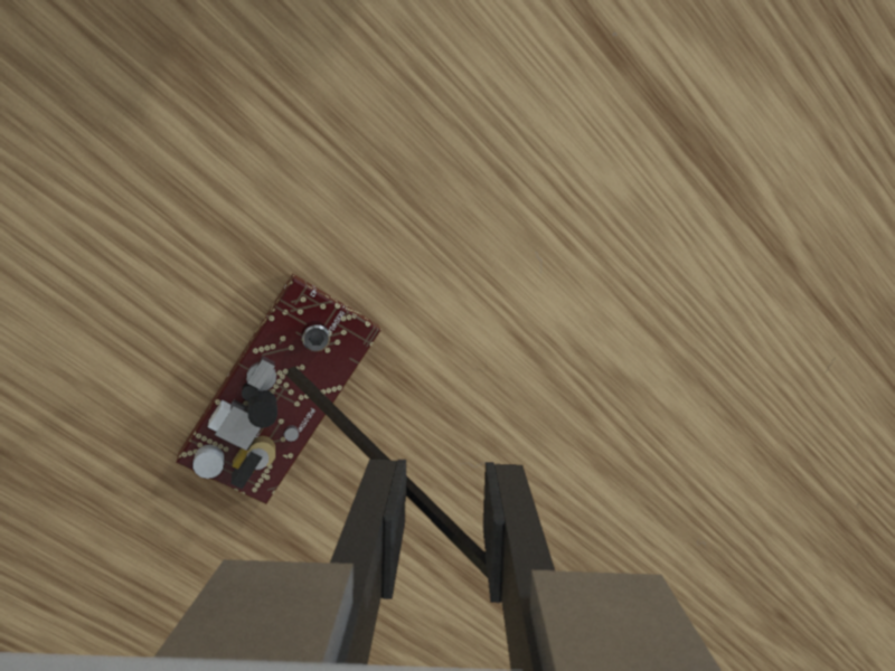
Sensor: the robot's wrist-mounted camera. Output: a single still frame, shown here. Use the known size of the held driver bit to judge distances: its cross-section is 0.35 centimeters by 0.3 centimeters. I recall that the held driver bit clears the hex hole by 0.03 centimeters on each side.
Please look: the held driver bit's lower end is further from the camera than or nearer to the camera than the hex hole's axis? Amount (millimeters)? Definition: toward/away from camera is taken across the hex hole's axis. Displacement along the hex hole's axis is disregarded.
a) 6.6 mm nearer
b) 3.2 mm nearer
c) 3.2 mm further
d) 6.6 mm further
c
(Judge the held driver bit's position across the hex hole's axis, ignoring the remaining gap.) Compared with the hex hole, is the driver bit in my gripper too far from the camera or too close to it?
It's too far from the camera.
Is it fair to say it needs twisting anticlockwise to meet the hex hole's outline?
No
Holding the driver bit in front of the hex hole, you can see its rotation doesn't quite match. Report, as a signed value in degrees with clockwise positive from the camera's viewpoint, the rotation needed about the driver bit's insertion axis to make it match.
+14 degrees
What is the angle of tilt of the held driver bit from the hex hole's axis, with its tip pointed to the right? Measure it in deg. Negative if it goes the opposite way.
-23
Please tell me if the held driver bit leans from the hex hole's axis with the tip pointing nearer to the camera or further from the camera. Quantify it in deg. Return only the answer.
nearer, 20°
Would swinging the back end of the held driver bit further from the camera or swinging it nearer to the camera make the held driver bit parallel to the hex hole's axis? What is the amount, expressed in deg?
nearer, 20°
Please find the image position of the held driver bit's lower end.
(292, 371)
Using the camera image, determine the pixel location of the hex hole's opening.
(316, 339)
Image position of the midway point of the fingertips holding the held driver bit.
(444, 493)
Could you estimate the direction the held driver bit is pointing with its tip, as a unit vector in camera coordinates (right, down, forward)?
[-0.63, -0.46, 0.62]
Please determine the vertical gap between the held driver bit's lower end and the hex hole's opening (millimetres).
12.9 mm
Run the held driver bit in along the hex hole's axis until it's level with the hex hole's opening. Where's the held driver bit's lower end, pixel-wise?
(290, 356)
